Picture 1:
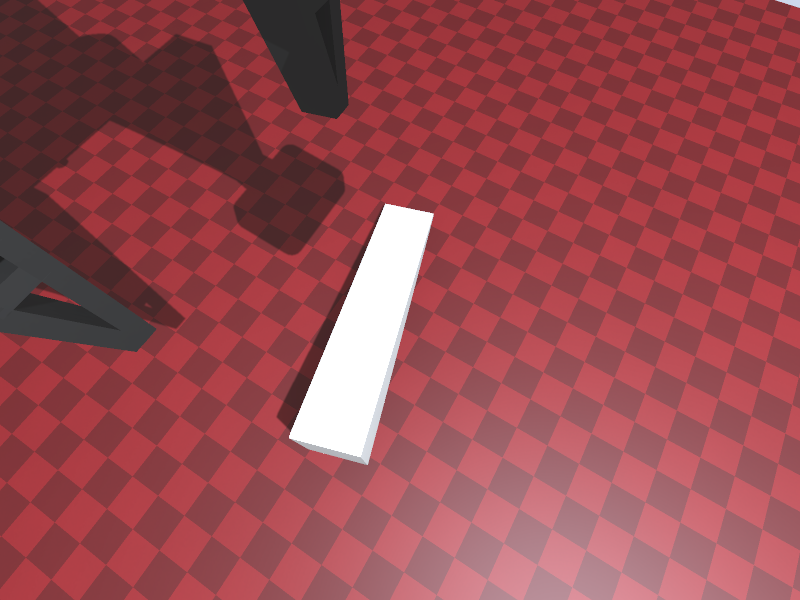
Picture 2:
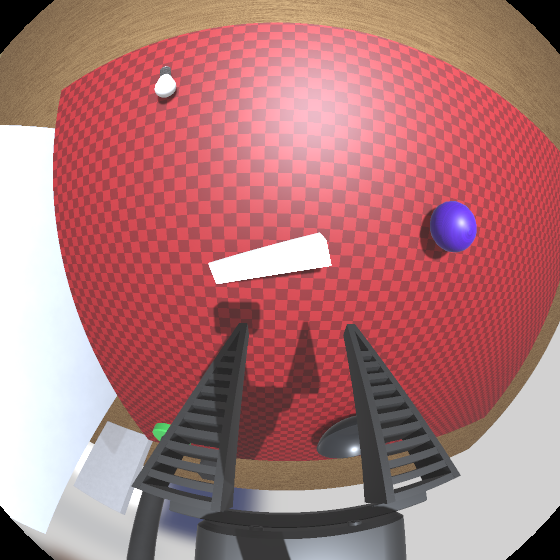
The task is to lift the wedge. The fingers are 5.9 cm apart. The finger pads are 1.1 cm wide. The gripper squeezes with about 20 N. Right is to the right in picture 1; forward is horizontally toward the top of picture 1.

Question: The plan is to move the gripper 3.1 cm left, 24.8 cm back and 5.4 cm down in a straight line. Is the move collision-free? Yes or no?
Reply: Yes
